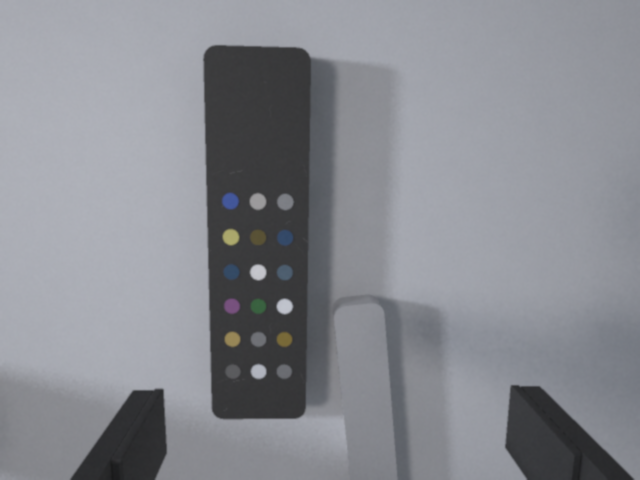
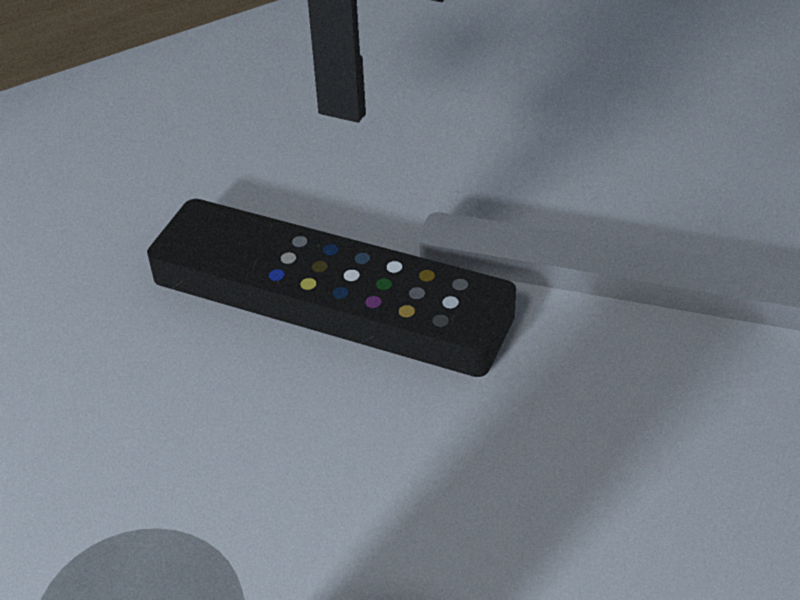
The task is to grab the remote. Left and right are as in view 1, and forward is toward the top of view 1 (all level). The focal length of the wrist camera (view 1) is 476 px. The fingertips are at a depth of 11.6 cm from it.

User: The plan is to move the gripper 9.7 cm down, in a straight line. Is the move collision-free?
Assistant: Yes
